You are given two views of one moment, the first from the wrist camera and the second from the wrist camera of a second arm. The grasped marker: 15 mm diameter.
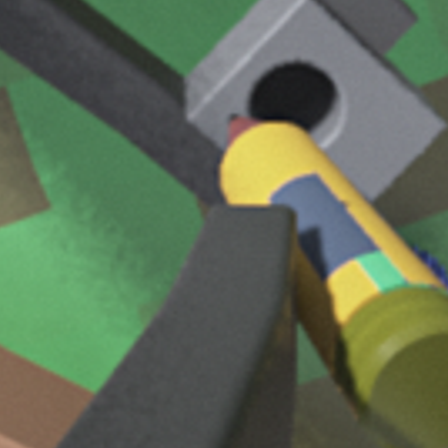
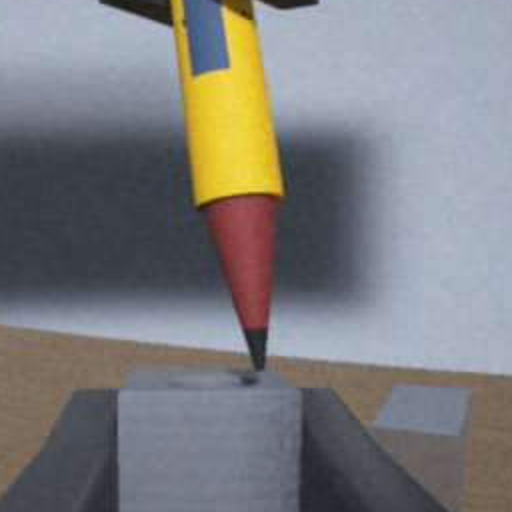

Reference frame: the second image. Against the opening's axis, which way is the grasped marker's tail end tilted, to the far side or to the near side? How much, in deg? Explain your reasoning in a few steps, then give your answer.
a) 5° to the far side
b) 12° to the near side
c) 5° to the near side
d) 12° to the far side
If it were straight, the grasped marker would be seen about 84° from end-on
It's seen about 89° from end-on
Its tail end leans 89 - 84 = 5° to the far side, so its leading end points to the near side
Final answer: a
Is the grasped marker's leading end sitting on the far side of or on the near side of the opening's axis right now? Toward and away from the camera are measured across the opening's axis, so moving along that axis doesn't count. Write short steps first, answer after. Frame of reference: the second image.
The second image: leading end at (260, 370), opening at (210, 381)
The first image: leading end at (233, 118), opening at (296, 108)
Let g be the gap along the axis, d the offset away from the second image's camera, and s the offset to the right in the second image
s ≈ 8.4 mm
In the second image it looks 1.8 mm out along the axis: 0.99 g + 0.12 d = 1.8
In the first image it looks -2.0 mm out along the axis: 0.3 g + 0.88 d + 0.36 s = -2.0
Solving: g = 2.6 mm, d = -6.6 mm
Final answer: near side
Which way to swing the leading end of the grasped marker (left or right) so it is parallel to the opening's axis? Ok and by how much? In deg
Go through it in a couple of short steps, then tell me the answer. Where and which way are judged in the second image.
Leading end at (260, 370)
50 mm back along its center line: (223, 84)
If it were straight, that would be at (257, 73)
The difference has a component of 33.6 px left
At about 5.76 px/mm, that's 33.6 / 5.76 = 5.8 mm
Its tail end leans asin(5.8 / 50) = 7° that way, so its leading end points right
Final answer: left, 7°
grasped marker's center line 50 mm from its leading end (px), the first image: (313, 229)
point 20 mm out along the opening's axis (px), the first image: (309, 146)
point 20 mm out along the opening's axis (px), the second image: (210, 266)
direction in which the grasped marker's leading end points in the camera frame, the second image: [0.11, 0.98, -0.15]
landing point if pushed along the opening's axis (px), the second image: (260, 386)
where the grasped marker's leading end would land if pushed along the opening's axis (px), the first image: (232, 113)
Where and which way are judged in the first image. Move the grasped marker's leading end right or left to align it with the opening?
right
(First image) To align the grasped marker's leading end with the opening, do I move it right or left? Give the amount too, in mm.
right, 10.5 mm
